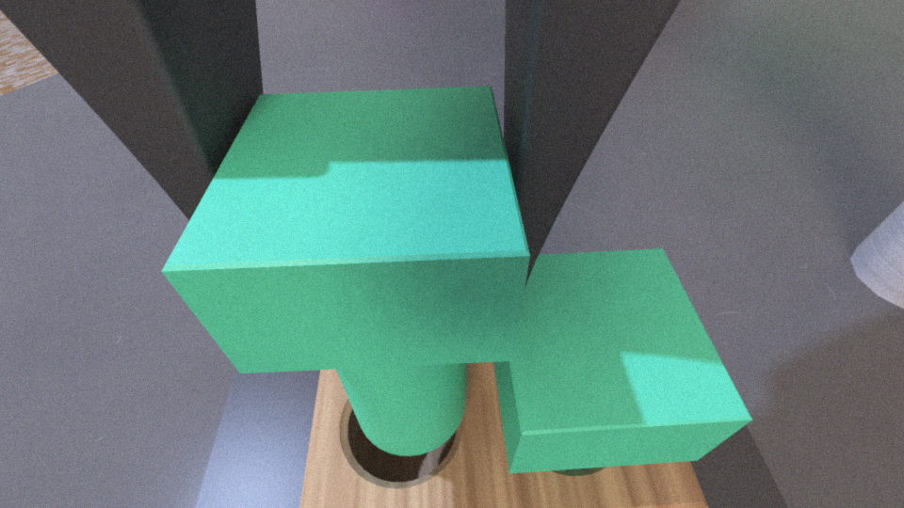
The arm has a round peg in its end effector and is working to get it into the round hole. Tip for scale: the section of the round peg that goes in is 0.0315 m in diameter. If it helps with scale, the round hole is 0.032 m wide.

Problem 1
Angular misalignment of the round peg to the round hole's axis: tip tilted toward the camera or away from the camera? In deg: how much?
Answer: 2° toward
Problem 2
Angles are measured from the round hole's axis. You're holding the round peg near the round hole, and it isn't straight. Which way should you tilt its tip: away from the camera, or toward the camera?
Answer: away
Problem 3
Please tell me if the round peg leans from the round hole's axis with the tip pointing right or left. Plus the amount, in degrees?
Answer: 0°
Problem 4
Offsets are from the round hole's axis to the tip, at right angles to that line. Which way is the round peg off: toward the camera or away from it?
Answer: Away from the camera, 3.5 mm.
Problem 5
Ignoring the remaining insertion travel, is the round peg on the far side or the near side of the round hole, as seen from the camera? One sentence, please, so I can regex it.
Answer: It is on the far side.
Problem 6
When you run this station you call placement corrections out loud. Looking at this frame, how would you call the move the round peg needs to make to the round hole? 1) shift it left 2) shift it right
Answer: 1
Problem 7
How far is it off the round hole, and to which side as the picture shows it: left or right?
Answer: 3.9 mm to the right
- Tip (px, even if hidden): (412, 402)
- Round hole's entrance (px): (402, 420)
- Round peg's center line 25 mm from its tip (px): (403, 358)
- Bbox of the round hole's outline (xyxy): [346, 369, 457, 480]
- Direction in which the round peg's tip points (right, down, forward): [0.02, 0.69, 0.73]
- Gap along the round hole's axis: 2.2 mm
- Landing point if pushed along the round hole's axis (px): (412, 405)
